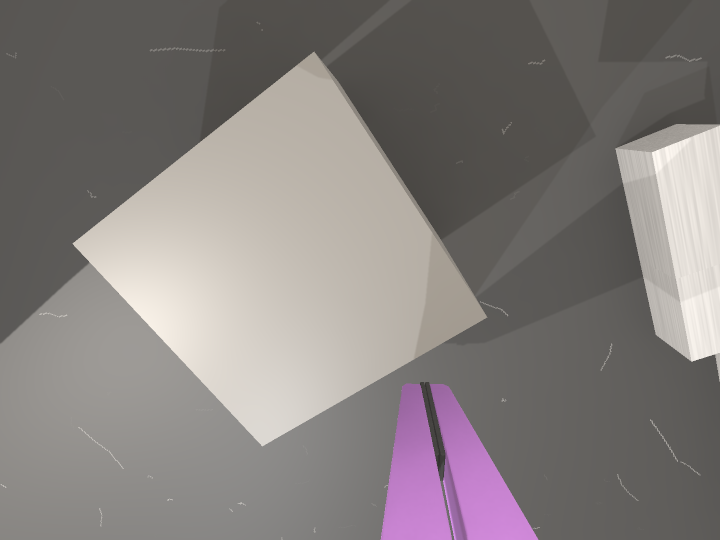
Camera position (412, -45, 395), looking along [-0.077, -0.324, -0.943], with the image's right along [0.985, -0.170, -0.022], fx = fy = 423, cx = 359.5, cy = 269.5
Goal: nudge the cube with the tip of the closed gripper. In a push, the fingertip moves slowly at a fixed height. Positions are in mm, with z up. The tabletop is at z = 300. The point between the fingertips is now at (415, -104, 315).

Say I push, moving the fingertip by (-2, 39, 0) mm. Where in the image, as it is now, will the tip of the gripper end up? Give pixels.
(388, 225)

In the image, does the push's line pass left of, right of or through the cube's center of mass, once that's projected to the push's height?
Right of it

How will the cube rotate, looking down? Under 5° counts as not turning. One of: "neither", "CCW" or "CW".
CCW
